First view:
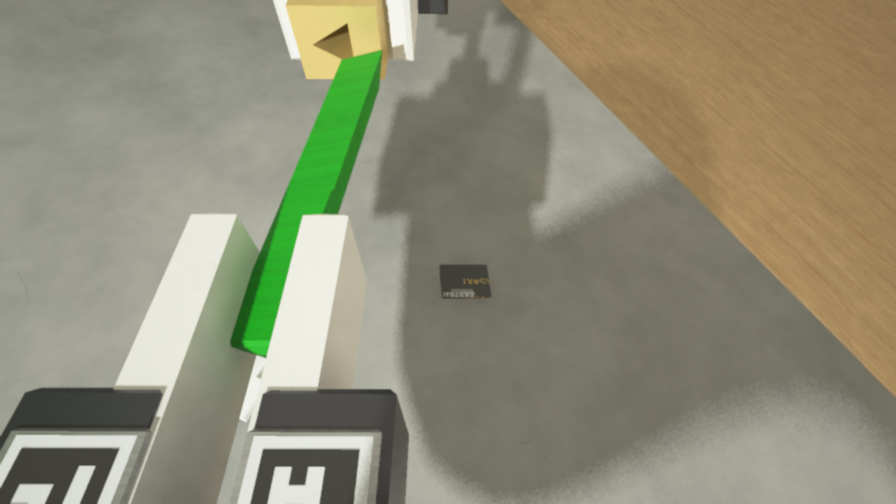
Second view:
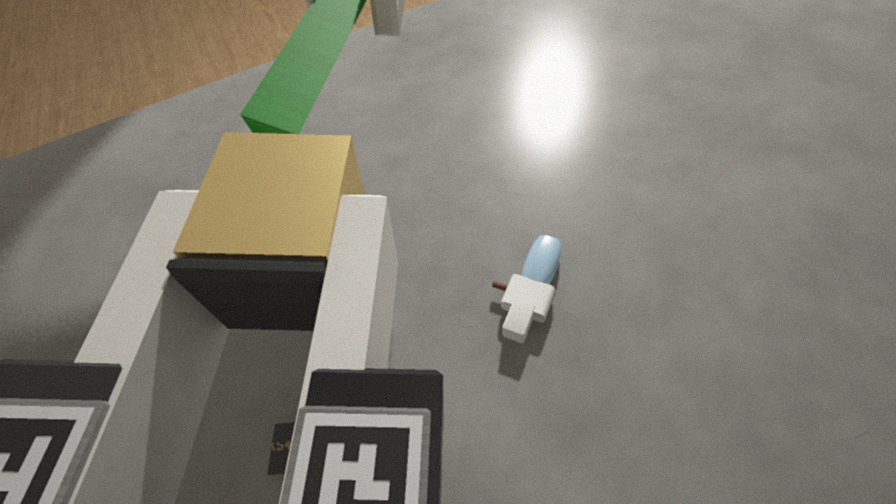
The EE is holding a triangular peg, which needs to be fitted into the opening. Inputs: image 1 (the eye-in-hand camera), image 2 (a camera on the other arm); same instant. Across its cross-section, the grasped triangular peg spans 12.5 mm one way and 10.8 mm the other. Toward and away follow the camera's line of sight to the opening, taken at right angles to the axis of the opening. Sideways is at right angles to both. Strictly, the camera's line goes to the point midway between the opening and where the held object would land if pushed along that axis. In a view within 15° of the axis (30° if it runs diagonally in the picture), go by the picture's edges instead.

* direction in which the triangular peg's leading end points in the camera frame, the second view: [-0.13, 0.81, -0.57]
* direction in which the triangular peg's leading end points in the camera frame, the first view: [0.12, -0.83, 0.54]
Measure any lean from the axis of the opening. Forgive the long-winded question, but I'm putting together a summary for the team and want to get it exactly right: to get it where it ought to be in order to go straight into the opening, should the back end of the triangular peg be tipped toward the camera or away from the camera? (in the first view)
Toward
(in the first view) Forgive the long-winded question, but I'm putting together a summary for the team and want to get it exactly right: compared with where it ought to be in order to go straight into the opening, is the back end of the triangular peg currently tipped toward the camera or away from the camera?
Away
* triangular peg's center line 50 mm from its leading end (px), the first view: (316, 207)
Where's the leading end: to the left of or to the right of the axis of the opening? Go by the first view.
right
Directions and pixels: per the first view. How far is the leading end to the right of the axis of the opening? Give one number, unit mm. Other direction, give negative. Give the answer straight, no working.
9.0
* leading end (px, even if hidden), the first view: (368, 64)
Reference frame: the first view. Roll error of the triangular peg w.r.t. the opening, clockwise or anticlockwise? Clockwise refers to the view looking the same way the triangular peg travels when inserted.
clockwise
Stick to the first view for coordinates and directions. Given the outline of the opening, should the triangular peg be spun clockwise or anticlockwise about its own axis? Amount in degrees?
anticlockwise, 11 deg
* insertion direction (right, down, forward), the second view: [-0.02, 0.84, -0.54]
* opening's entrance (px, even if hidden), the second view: (303, 173)
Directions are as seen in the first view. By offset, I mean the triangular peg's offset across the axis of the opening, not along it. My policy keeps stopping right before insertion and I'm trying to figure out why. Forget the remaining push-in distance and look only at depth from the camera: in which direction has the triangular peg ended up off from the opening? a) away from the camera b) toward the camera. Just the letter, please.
b
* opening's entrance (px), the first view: (338, 45)
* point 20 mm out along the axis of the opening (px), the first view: (326, 87)
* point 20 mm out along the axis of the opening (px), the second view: (320, 110)
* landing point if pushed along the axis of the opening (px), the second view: (256, 171)
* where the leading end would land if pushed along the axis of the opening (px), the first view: (372, 44)
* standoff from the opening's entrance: 9.8 mm
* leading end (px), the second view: (268, 138)
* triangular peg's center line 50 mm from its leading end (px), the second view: (333, 22)
